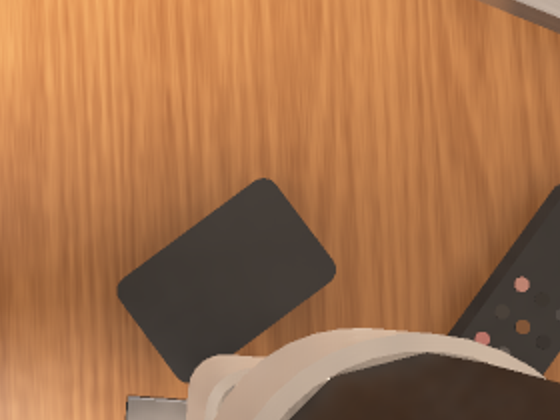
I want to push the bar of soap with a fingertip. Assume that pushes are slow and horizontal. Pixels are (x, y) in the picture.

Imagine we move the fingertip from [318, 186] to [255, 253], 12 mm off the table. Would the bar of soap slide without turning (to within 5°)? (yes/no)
yes
